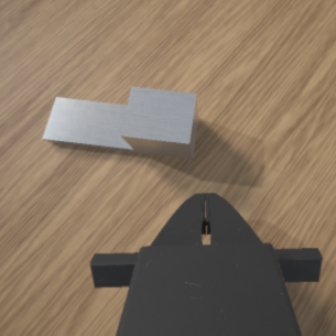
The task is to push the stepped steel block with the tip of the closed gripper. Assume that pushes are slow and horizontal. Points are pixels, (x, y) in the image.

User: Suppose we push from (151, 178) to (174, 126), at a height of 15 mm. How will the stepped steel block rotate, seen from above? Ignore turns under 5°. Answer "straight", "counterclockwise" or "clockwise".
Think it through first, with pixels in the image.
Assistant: In the image, it goes mostly up.
The center of mass is at (144, 125).
The push's line passes right of the center of mass.
Pushing up, right of the center of mass, turns it counterclockwise.
Answer: counterclockwise
